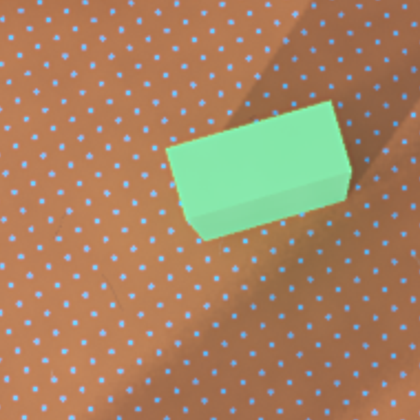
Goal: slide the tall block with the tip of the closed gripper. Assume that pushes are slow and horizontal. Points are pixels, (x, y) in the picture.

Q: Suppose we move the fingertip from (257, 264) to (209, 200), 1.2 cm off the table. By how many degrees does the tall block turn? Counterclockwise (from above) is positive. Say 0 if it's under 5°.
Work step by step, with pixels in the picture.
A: In the picture, it goes mostly up.
The center of mass is at (262, 176). Projected to the push's height, it's at (265, 187).
The push's line passes left of the center of mass.
Pushing up, left of the center of mass, turns it clockwise.
Answer: -38
